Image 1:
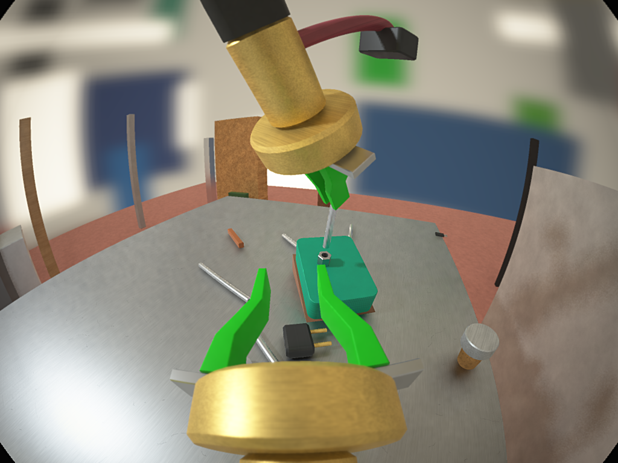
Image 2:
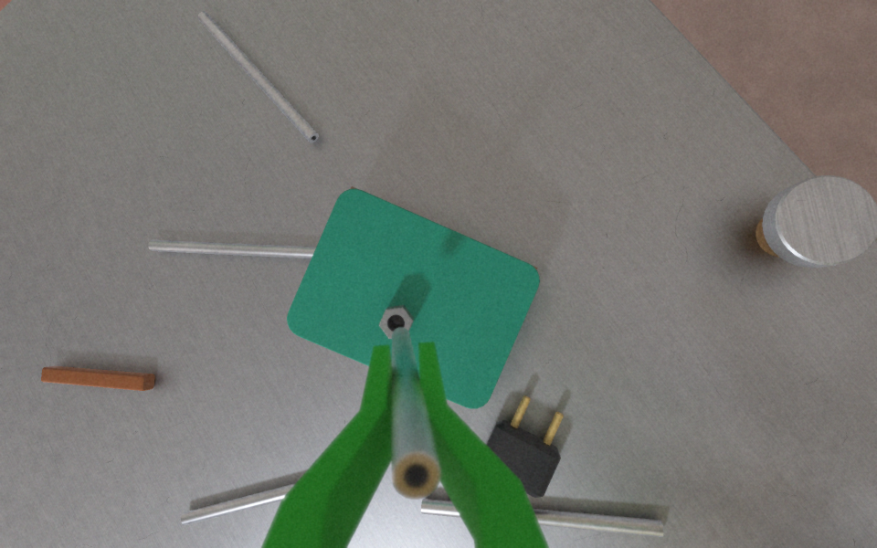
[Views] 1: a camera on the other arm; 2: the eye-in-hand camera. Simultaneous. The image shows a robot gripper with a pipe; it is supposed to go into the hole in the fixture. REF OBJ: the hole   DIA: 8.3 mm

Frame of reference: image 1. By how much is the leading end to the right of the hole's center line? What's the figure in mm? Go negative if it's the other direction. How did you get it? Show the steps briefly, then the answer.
Leading end at (326,246), hole at (324,255)
Gap along the axis ≈ 17.5 mm
Pushed straight in, it lands at (324,257)
Its miss has a component of 0.2 px to the left
Scale that way ≈ 0.85 px/mm
Offset = 0.2 / 0.85 = 0.2 mm
Answer: -0.2
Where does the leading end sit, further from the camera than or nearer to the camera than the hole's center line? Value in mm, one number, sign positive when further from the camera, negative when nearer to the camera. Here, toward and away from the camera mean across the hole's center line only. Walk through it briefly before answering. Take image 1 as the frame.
Leading end at (326,246), hole at (324,255)
Gap along the axis ≈ 17.5 mm
Pushed straight in, it lands at (324,257)
Its miss has a component of 2.6 px nearer to the camera
Scale that way ≈ 0.56 px/mm
Offset = 2.6 / 0.56 = 4.6 mm
Answer: -4.6
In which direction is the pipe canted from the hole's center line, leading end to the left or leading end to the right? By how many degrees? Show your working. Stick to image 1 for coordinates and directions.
Leading end at (326,246)
30 mm back along its center line: (330,225)
If it were straight, that would be at (329,224)
The difference has a component of 0.9 px to the right
At about 0.96 px/mm, that's 0.9 / 0.96 = 0.9 mm
Its rear end leans asin(0.9 / 30) = 2° that way, so its leading end points to the left
Answer: left, 2°
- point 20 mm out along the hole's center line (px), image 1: (326,242)
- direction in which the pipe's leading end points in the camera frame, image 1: [-0.10, 0.76, 0.65]
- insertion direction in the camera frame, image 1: [-0.08, 0.80, 0.59]
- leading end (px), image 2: (400,336)
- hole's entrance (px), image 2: (395,323)
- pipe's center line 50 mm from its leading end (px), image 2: (403,363)
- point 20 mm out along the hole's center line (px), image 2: (393,329)
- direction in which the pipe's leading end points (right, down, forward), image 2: [-0.10, -0.04, 0.99]
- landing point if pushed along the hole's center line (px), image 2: (402,330)
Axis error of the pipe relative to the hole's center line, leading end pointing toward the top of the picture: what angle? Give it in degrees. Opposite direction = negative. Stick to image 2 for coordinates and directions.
1
